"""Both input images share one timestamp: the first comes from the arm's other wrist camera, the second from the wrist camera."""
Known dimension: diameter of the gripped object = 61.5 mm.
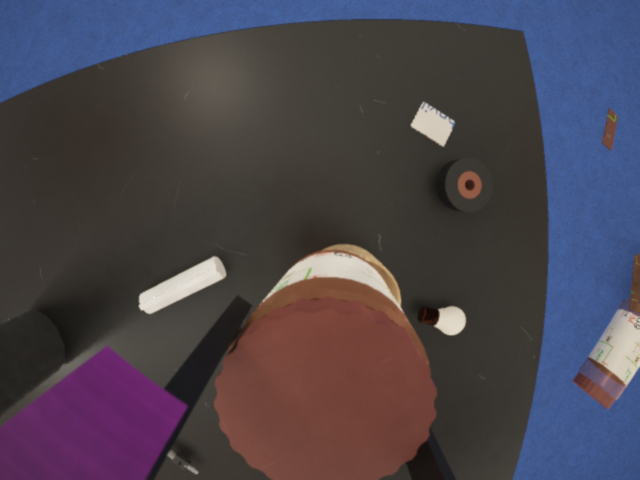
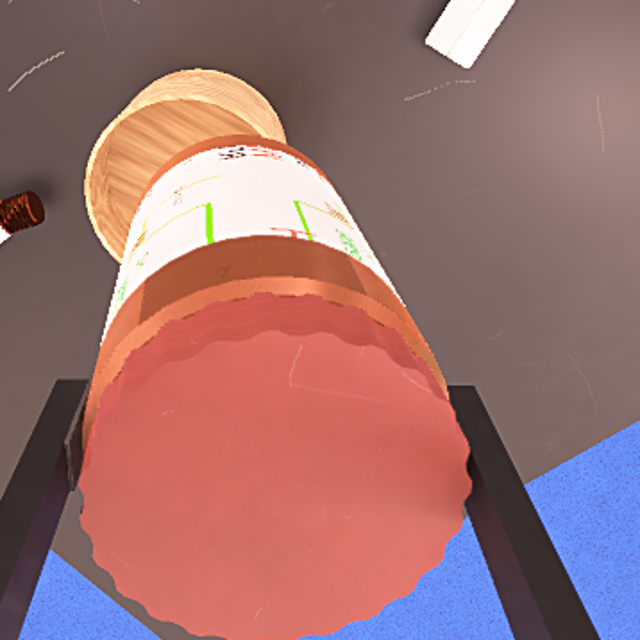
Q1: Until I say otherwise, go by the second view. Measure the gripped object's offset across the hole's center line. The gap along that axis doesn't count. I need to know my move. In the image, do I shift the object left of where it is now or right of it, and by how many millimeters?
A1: Left of it, 19 mm

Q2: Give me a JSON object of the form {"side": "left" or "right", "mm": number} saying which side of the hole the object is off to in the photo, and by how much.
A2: {"side": "right", "mm": 19}

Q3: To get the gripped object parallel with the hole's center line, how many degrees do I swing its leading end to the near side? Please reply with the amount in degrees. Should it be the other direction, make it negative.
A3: 2.1

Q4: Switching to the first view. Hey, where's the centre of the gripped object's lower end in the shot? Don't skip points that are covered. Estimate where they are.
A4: [332, 303]

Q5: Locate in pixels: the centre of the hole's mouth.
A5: [351, 306]

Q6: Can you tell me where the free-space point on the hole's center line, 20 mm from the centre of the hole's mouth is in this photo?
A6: [355, 316]

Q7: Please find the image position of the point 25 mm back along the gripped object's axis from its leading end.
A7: [331, 317]

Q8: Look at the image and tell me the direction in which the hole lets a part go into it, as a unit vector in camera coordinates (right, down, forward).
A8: [-0.04, -0.11, 0.99]

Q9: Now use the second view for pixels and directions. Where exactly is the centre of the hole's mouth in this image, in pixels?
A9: [186, 198]

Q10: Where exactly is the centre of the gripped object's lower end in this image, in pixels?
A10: [238, 238]

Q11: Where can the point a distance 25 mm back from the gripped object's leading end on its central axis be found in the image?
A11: [243, 272]

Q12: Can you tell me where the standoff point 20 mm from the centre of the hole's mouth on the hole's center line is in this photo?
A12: [179, 218]

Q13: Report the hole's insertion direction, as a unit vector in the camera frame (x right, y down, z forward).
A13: [0.03, -0.41, 0.91]

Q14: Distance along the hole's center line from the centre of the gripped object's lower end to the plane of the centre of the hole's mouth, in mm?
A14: 31 mm

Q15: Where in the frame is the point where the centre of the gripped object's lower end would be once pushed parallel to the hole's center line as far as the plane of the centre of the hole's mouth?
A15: [243, 204]

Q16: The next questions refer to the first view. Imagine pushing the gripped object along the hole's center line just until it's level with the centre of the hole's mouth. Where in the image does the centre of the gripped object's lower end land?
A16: [329, 288]

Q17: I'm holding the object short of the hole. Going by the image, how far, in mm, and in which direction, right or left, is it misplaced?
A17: 10 mm, left

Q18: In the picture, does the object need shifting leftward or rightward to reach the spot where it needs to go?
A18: It needs shifting rightward.
